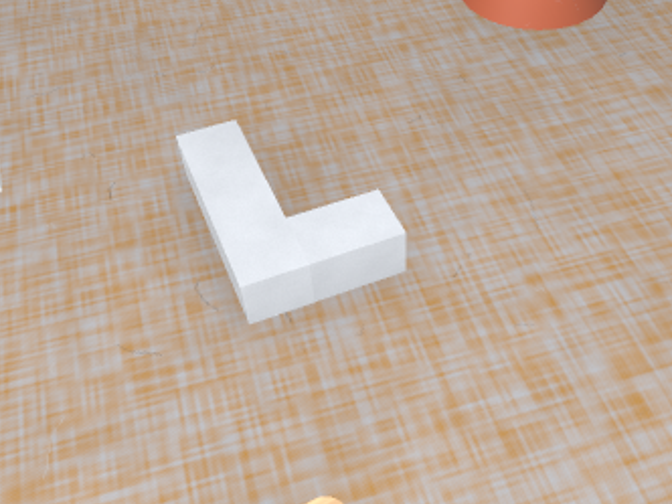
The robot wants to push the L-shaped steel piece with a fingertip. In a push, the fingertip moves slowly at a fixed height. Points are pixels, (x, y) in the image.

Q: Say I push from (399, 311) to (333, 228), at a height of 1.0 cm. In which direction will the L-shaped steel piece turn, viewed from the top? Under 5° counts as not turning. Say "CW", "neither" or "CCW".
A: CCW
